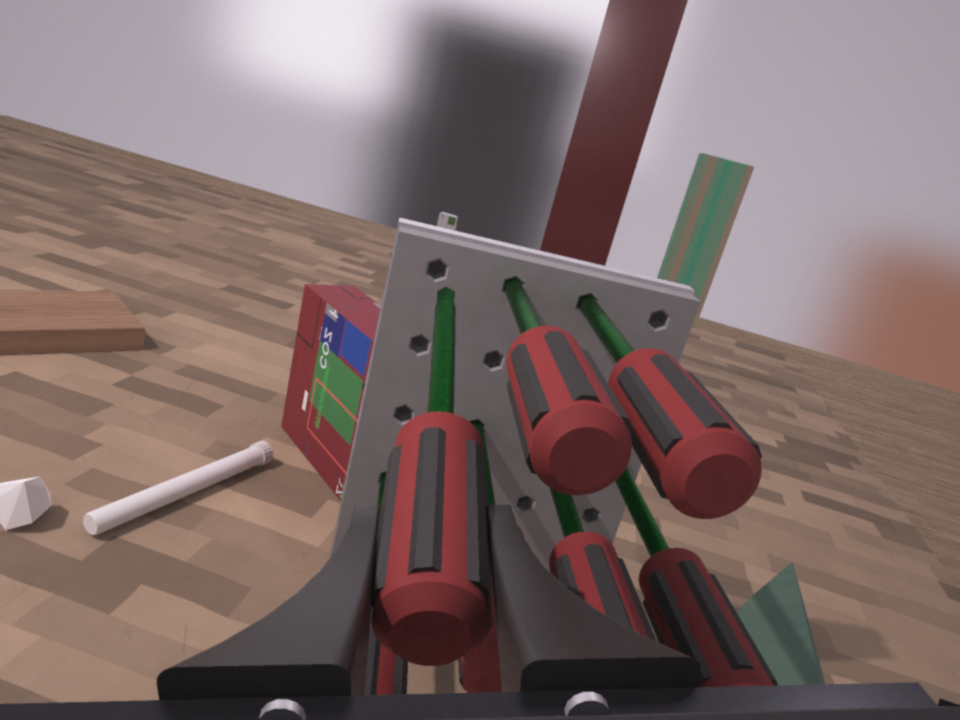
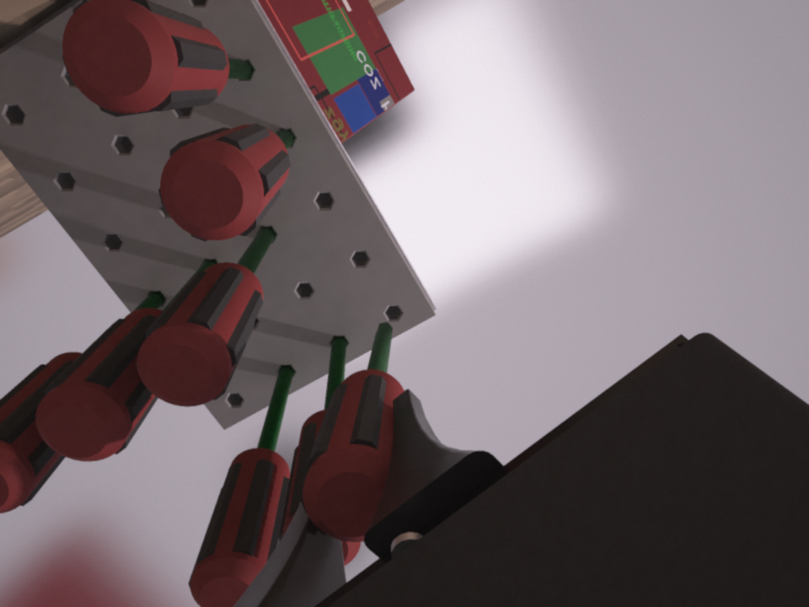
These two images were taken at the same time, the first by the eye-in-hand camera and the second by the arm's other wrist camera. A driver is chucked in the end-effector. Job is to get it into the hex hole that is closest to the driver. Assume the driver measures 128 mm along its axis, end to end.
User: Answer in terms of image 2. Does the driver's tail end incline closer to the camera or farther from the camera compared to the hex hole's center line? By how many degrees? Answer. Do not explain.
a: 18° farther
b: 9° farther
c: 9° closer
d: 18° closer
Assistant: c
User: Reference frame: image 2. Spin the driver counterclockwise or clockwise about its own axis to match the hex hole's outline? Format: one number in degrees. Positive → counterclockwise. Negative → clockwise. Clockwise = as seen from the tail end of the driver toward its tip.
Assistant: -12
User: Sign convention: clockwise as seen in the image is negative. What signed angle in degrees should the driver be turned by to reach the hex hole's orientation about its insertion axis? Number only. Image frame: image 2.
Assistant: -12
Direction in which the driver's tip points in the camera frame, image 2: [0.01, -0.21, 0.98]
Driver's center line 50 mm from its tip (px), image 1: [442, 378]
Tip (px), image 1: [446, 295]
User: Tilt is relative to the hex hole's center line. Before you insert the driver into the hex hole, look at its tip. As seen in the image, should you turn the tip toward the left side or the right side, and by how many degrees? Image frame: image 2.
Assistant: The left side, 4 degrees
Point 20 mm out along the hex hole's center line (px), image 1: [437, 285]
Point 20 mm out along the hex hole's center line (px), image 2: [395, 331]
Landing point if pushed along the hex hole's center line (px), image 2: [383, 311]
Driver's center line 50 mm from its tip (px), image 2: [377, 369]
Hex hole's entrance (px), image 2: [393, 313]
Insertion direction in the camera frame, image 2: [-0.07, -0.35, 0.94]
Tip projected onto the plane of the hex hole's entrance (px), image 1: [444, 280]
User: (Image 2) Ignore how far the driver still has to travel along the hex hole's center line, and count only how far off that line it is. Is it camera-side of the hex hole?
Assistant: Yes.
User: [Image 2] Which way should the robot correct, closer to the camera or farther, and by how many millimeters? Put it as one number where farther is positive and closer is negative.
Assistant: +1.1 mm
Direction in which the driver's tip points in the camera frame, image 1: [-0.02, -0.50, 0.87]
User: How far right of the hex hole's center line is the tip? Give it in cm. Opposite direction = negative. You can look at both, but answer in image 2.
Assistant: -0.41
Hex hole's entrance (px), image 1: [437, 270]
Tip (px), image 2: [384, 329]
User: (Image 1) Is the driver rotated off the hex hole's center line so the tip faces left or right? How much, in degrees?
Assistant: Right, 2°
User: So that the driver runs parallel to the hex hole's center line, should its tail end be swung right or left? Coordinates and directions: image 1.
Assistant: Right
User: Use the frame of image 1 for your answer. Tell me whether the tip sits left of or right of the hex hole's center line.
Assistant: Right
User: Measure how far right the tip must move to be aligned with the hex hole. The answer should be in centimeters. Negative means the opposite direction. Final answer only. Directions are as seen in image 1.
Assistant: -0.26
